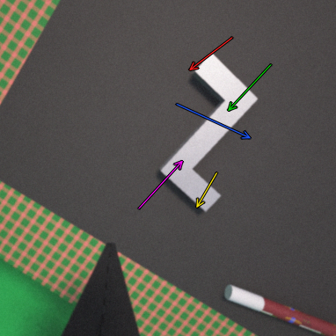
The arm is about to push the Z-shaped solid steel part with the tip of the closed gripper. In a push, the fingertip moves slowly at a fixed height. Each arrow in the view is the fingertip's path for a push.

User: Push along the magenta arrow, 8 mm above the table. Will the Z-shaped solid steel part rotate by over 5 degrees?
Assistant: No
